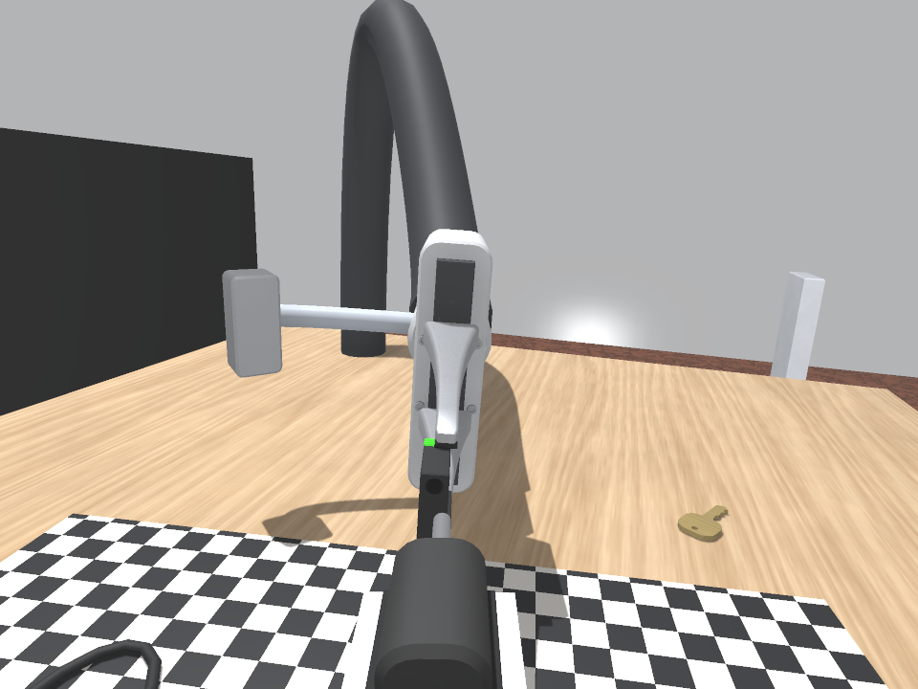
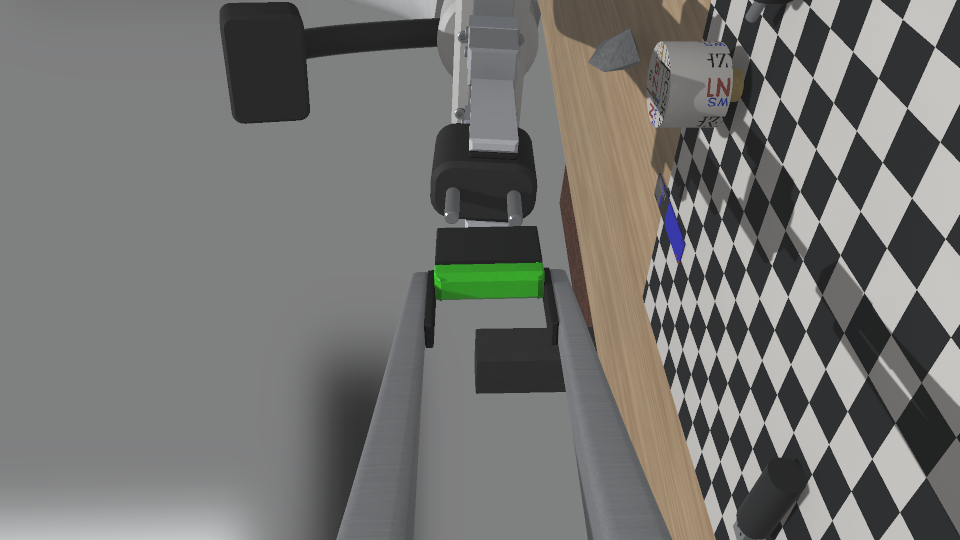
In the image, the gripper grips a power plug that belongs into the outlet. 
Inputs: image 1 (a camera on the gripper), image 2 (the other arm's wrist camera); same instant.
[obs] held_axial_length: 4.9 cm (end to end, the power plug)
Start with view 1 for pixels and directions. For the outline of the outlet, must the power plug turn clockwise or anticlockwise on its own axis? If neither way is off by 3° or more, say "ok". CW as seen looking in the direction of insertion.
clockwise
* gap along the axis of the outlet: 16.2 mm
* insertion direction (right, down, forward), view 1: [0.00, -0.28, 0.96]
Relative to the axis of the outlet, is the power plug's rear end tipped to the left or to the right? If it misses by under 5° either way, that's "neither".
neither
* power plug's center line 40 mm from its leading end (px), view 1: (435, 685)
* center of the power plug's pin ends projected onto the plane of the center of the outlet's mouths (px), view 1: (444, 515)
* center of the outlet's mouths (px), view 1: (432, 517)
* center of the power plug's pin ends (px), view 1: (442, 551)
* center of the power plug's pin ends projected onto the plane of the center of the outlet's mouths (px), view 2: (484, 249)
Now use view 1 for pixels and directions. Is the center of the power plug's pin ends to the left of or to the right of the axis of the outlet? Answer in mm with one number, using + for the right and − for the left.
3.3
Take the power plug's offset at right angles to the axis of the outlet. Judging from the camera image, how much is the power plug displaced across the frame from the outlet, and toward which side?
3.3 mm toward the right
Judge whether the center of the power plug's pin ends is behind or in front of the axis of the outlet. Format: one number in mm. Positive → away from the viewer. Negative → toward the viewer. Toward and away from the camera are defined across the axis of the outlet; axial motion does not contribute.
-0.6
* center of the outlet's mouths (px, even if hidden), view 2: (487, 239)
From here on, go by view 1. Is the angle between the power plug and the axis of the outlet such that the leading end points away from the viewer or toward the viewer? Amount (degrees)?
toward, 1.2°
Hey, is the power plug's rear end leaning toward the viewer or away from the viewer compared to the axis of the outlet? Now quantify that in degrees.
away, 1.2°
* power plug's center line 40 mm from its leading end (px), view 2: (483, 160)
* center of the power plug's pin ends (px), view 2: (483, 220)
